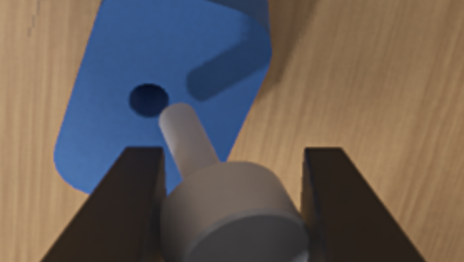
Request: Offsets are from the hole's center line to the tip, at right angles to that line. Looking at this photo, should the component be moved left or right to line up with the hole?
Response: It should be moved left.
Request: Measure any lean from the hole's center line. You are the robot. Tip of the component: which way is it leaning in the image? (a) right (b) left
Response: b
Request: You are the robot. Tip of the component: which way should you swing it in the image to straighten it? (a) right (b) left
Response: a
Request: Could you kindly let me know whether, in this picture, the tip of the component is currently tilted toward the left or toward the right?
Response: The tip is tilted toward the left.
